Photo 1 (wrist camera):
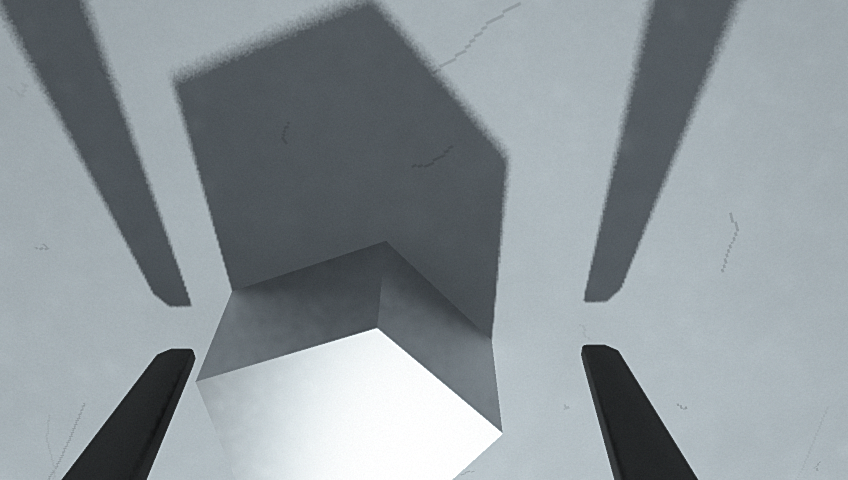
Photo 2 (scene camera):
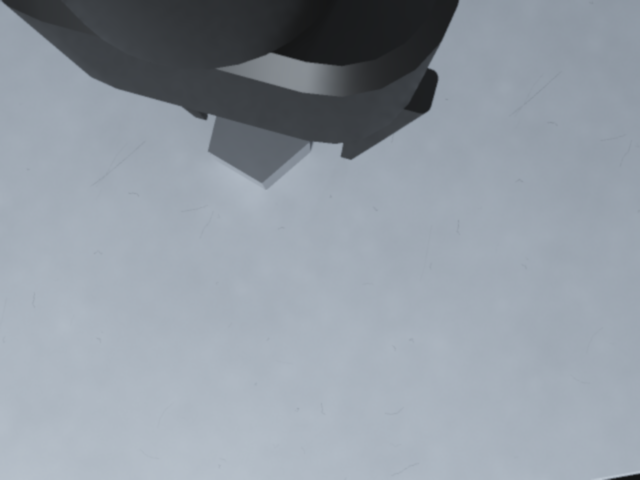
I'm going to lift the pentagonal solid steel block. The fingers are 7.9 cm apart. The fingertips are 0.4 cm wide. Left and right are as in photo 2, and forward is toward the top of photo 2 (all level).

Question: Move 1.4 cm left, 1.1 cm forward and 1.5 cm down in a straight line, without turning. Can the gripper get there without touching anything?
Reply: No.
